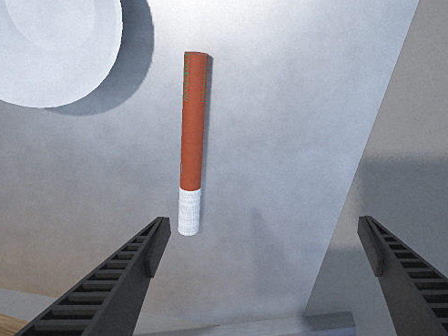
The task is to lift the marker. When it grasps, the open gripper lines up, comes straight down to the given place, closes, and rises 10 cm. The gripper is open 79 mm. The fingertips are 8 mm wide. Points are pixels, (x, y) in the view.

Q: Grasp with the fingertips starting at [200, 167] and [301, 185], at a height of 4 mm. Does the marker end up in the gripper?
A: No.
